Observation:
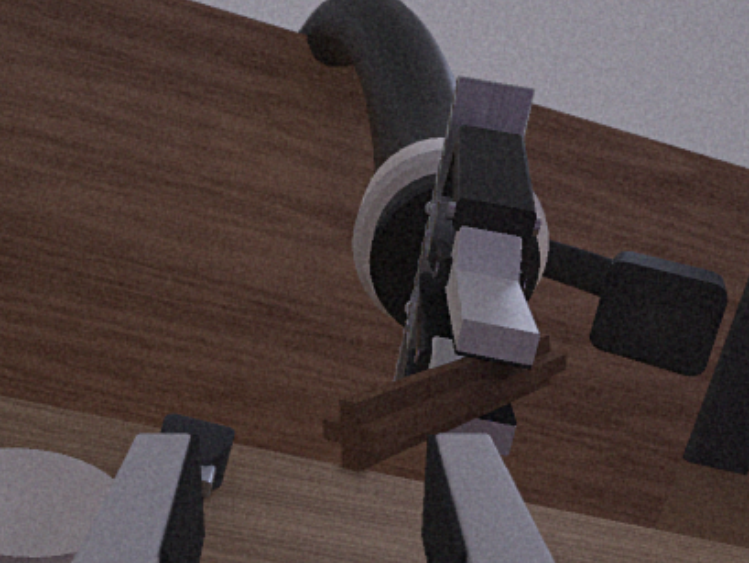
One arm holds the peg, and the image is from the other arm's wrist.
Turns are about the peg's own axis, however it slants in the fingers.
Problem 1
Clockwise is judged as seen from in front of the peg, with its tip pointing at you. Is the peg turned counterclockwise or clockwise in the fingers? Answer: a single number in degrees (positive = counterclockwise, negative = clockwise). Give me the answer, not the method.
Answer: 16
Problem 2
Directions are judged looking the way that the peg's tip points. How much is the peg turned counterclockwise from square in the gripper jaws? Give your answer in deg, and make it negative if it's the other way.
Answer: -16
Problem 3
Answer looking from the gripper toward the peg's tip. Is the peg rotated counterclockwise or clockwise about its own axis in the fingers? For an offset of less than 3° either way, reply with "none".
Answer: clockwise
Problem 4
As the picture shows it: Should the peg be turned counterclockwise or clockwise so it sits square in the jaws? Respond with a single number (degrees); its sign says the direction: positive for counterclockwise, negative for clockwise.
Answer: -16
